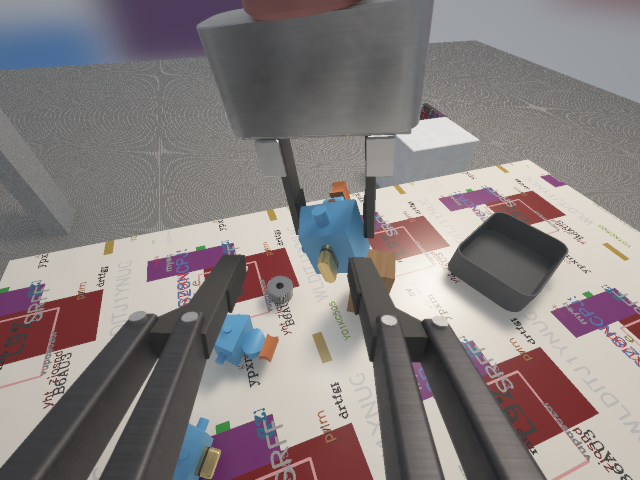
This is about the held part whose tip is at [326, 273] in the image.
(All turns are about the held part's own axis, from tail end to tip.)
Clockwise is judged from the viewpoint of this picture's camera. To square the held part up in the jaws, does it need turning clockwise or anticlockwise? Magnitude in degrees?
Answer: clockwise, 11 degrees
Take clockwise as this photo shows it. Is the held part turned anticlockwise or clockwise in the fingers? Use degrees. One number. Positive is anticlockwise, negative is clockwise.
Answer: 11
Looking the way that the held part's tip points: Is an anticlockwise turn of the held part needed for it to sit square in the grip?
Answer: yes
